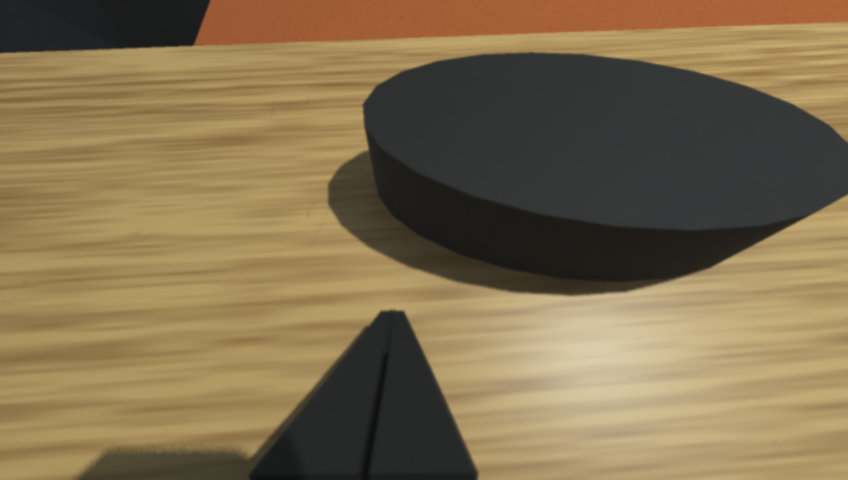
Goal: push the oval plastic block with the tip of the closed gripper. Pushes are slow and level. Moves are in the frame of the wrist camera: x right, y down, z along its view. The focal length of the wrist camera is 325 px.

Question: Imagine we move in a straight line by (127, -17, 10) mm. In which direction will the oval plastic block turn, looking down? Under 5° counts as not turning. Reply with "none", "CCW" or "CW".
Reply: none
